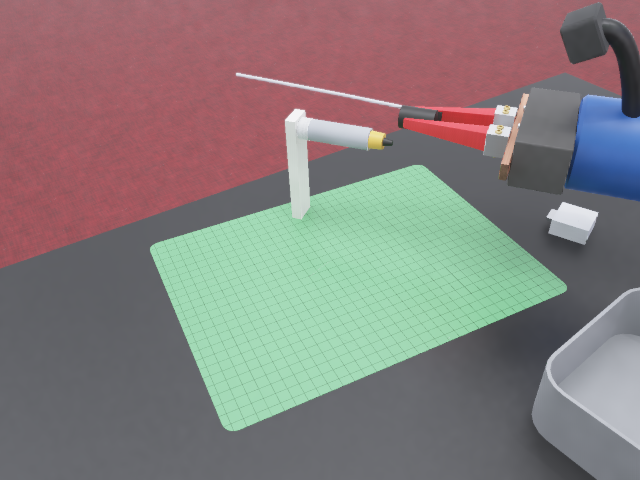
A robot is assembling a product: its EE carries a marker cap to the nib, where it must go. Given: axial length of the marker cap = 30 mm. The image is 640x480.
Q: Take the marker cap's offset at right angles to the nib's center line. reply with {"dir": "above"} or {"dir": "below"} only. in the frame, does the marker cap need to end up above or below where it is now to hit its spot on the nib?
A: {"dir": "below"}
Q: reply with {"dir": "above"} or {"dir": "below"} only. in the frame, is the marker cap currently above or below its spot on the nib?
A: {"dir": "above"}
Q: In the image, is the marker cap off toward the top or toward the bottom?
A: Top
